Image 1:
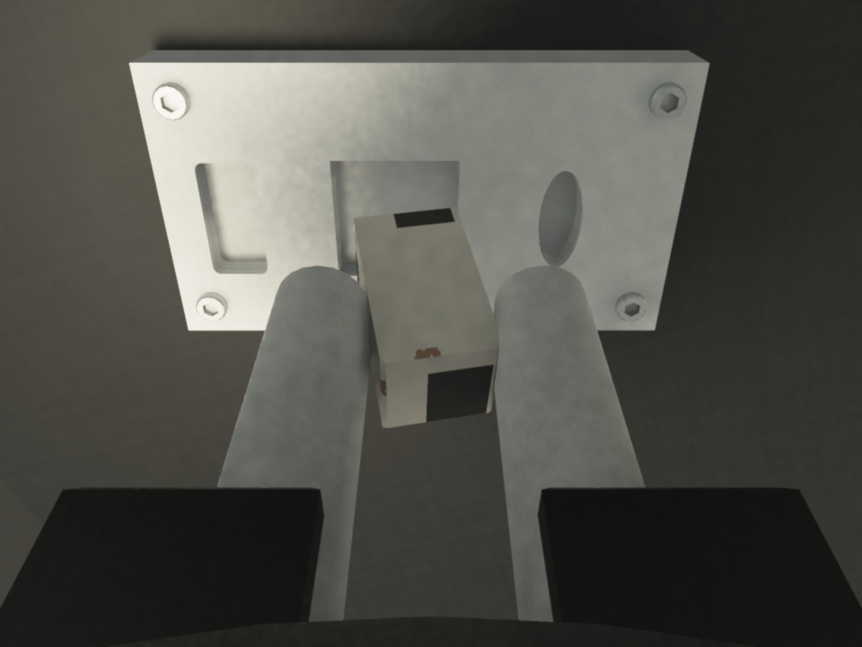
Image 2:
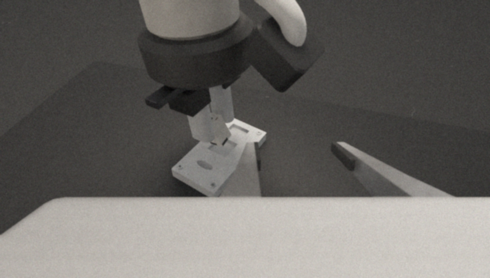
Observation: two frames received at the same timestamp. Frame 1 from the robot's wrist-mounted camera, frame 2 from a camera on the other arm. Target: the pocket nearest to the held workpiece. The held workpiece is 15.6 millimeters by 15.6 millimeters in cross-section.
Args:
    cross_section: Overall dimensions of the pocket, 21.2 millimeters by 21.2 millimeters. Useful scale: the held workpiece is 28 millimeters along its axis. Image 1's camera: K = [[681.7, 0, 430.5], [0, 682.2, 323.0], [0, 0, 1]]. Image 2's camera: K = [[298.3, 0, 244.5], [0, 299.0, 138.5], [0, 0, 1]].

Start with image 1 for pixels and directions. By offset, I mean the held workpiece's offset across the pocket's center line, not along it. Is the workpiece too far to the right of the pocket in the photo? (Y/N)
Y

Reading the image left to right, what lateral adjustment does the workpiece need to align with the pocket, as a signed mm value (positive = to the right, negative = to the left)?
-1.7 mm

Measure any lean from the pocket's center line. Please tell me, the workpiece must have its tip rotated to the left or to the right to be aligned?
To the right.

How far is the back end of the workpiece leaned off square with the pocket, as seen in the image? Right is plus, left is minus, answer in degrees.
13°

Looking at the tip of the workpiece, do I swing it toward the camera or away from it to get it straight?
Away
